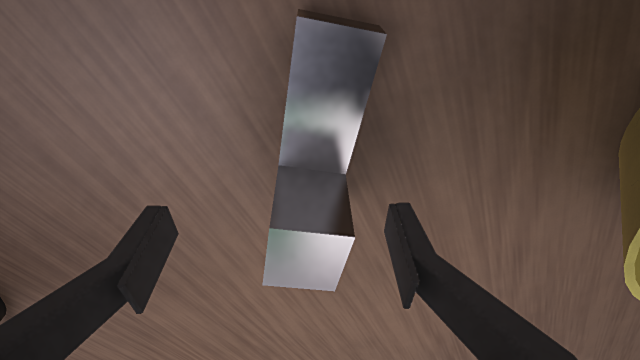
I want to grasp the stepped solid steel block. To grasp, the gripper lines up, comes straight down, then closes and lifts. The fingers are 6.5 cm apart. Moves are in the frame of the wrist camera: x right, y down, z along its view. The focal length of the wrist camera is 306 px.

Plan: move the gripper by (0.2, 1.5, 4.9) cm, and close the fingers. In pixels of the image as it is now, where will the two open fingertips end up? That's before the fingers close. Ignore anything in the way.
(228, 237) and (367, 235)

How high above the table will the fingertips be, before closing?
2.3 cm

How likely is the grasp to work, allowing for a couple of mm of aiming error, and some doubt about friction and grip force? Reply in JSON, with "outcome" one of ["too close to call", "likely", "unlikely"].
{"outcome": "likely"}

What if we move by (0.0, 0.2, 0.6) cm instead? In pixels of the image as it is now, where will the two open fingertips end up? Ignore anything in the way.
(181, 224) and (380, 221)

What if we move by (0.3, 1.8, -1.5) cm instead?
(157, 296) and (410, 292)
